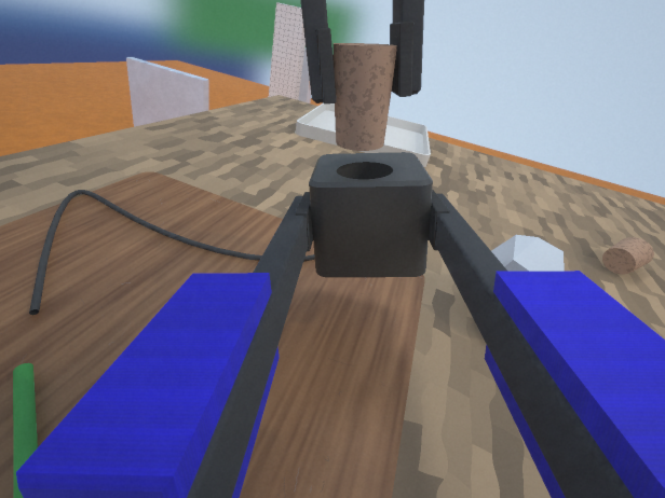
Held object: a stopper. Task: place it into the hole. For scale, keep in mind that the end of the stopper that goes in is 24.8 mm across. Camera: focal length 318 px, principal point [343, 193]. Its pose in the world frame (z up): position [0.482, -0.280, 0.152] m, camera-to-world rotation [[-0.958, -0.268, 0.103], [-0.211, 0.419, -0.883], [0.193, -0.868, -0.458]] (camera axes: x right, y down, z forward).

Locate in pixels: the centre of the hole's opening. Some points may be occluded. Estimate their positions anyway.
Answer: [364, 169]

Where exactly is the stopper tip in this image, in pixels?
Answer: [359, 142]

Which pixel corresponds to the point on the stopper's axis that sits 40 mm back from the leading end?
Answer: [364, 49]

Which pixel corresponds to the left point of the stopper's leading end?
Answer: [336, 141]

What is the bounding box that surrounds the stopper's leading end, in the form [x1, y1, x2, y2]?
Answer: [336, 135, 383, 150]

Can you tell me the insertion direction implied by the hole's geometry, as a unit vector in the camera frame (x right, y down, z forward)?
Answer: [0.03, 0.93, 0.38]

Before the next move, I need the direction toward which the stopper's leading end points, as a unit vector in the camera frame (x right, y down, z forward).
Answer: [-0.02, 0.89, 0.46]

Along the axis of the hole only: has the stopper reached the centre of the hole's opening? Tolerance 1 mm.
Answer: no

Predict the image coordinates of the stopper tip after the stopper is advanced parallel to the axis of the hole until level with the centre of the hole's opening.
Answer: [360, 161]

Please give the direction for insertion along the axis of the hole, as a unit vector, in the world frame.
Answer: [-0.24, 0.05, -0.97]

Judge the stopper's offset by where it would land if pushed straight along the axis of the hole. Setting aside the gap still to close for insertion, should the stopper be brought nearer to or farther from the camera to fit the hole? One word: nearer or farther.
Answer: nearer

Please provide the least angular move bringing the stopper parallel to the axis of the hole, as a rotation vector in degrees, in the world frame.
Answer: [4, 4, -1]

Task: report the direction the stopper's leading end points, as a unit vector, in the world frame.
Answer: [-0.17, -0.03, -0.99]

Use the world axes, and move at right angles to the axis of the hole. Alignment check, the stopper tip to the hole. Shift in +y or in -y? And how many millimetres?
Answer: +y, 12.2 mm

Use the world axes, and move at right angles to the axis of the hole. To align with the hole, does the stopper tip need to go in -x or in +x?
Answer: -x

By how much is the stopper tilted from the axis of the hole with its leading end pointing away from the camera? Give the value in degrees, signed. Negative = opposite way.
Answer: 5

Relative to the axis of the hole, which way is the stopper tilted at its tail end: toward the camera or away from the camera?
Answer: toward

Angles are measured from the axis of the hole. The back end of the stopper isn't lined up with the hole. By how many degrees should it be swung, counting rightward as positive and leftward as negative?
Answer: -4°

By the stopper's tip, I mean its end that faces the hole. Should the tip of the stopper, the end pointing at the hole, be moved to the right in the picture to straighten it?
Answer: Yes
